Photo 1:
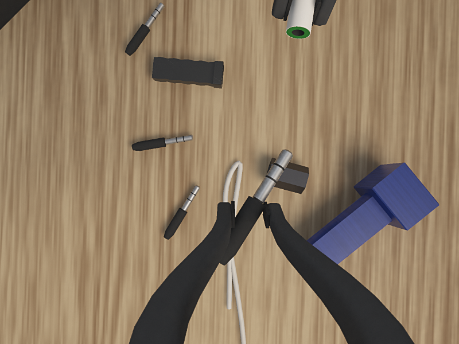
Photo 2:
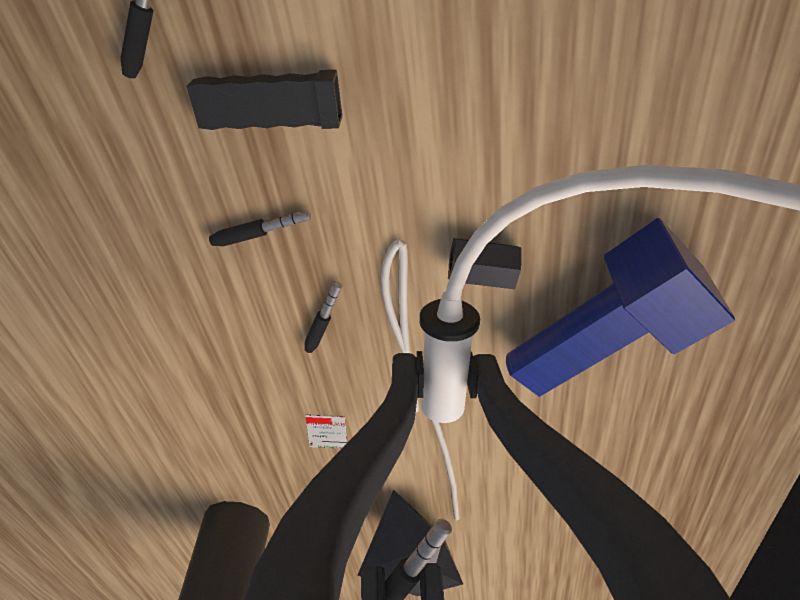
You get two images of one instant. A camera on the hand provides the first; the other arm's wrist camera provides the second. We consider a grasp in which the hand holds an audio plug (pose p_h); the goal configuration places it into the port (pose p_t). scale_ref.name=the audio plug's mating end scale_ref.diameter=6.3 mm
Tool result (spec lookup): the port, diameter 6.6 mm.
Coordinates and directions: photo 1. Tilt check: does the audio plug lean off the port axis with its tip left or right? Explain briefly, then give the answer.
Tip at (288, 151)
50 mm back along its center line: (235, 235)
If it were straight, that would be at (273, 249)
The difference has a component of 39.3 px left
At about 2.03 px/mm, that's 39.3 / 2.03 = 19.4 mm
Its back end leans asin(19.4 / 50) = 23° that way, so its tip points right
=> right
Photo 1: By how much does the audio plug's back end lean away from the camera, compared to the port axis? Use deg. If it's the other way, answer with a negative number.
-9
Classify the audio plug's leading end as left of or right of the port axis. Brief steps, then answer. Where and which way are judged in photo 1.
Tip at (288, 151), port at (298, 32)
Gap along the axis ≈ 61.8 mm
Pushed straight in, it lands at (306, 34)
Its miss has a component of 8.2 px right
Scale that way ≈ 1.96 px/mm
Offset = 8.2 / 1.96 = 4.2 mm
=> right
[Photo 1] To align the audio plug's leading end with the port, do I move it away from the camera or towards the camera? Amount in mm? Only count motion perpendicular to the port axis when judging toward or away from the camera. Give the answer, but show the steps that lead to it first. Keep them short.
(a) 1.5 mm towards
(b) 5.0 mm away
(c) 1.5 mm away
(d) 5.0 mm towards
Photo 1: tip at (288, 151), port at (298, 32)
Photo 2: tip at (445, 524), port at (442, 406)
Let g be the gap along the axis, d the offset away from photo 1's camera, and s the offset to the right in photo 1
s ≈ 4.2 mm
In photo 1 it looks 55.1 mm out along the axis: 0.88 g + 0.47 d - 0.01 s = 55.1
In photo 2 it looks 41.8 mm out along the axis: 0.69 g - 0.73 d + 0.04 s = 41.8
Solving: g = 61.9 mm, d = 1.5 mm
=> a
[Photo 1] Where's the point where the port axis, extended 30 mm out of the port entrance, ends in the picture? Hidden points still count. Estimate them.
(289, 89)
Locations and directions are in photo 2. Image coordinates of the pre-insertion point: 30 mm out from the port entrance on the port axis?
(437, 470)
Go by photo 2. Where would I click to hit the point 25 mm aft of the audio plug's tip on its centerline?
(415, 563)
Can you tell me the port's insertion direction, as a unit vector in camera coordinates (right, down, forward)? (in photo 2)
[0.02, -0.80, -0.60]
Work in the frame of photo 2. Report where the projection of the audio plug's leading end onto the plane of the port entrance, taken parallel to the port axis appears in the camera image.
(457, 405)
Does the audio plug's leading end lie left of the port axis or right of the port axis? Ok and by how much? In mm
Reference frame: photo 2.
4.2 mm right
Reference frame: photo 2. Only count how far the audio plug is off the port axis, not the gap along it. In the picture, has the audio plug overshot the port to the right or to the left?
It has overshot to the right.
